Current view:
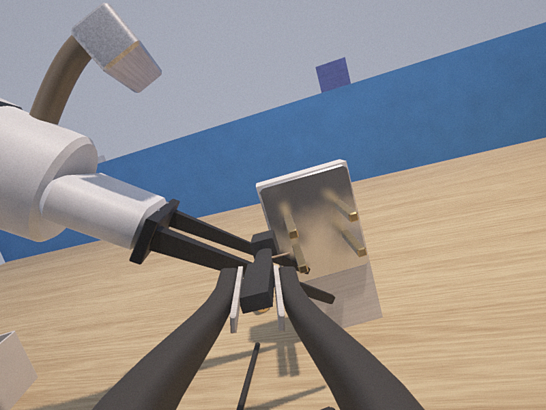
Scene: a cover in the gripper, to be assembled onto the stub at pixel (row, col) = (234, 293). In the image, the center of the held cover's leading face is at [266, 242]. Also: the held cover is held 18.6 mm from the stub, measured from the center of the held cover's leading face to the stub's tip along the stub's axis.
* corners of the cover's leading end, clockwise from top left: [252, 234], [273, 228], [279, 249], [258, 254]
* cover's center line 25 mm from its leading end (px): [263, 259]
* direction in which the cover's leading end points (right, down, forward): [0.04, -0.22, 0.98]
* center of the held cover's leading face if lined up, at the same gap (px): [297, 244]
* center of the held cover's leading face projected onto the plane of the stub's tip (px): [265, 232]
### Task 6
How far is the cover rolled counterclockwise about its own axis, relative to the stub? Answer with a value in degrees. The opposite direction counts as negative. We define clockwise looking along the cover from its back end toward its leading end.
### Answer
0
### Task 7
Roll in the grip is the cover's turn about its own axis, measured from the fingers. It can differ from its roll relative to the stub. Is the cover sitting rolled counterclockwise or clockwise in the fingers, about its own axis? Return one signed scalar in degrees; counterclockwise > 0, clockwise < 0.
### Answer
15
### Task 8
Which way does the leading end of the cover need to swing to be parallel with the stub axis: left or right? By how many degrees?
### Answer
4 deg left
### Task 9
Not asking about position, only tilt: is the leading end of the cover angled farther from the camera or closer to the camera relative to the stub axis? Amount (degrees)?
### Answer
0 deg
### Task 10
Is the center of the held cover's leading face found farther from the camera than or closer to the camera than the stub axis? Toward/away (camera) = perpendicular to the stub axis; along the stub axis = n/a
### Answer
closer
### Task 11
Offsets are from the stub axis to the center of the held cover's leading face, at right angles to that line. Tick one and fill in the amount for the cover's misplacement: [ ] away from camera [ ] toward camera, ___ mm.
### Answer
Toward camera, 4.9 mm
